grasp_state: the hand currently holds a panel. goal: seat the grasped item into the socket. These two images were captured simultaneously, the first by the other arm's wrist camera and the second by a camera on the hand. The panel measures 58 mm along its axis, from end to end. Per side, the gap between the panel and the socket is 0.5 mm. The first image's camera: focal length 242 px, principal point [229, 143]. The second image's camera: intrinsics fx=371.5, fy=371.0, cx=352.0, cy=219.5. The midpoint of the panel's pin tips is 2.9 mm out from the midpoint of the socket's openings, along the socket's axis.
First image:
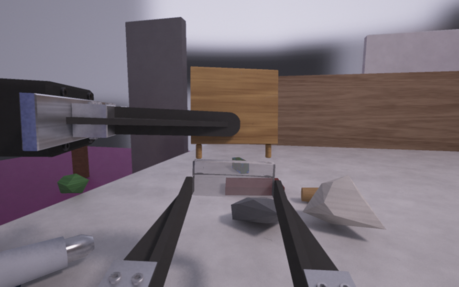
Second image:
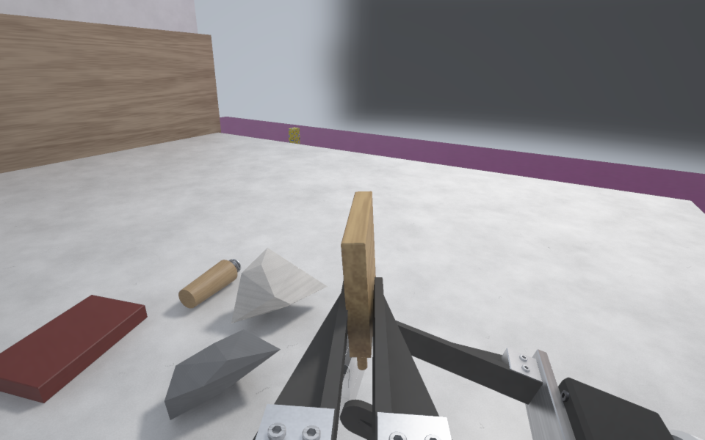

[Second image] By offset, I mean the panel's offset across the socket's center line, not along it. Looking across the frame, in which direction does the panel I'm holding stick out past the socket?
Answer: To the right.
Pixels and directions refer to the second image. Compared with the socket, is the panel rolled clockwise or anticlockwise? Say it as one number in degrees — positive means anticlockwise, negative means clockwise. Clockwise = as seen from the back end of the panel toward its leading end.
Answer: +9
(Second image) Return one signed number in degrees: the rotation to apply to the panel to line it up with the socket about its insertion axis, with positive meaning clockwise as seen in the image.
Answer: 9
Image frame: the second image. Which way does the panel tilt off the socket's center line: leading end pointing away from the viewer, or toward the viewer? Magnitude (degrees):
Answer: 1° away
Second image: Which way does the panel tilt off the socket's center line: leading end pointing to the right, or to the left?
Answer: right
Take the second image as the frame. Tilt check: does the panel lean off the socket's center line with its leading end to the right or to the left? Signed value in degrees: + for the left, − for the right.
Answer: -5
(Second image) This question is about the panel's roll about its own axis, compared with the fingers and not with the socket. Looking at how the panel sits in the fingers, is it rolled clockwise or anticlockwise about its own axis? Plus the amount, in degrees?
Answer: 2° clockwise
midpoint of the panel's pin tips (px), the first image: [234, 158]
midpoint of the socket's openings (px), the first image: [234, 161]
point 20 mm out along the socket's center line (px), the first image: [235, 132]
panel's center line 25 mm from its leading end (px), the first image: [234, 120]
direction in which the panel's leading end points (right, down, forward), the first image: [0.00, 1.00, 0.03]
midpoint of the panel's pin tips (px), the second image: [365, 330]
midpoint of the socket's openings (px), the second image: [356, 333]
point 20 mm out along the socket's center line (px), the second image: [358, 297]
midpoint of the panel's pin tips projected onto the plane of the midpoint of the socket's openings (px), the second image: [365, 335]
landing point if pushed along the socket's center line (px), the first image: [234, 162]
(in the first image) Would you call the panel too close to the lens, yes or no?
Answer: Yes
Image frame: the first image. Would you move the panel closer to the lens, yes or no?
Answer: No
